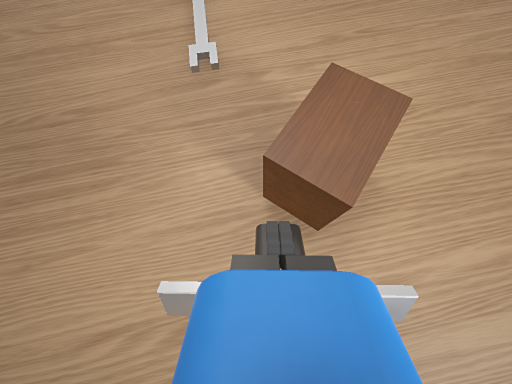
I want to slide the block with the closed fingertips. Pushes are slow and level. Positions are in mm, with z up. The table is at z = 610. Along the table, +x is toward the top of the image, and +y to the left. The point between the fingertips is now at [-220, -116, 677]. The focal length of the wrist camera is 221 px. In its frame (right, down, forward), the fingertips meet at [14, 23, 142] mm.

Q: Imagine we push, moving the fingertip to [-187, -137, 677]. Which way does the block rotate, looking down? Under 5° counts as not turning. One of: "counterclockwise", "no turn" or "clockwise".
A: no turn

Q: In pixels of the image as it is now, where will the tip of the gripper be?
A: [307, 179]

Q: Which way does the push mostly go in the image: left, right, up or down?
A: up

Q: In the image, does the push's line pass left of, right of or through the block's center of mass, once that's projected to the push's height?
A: Through it
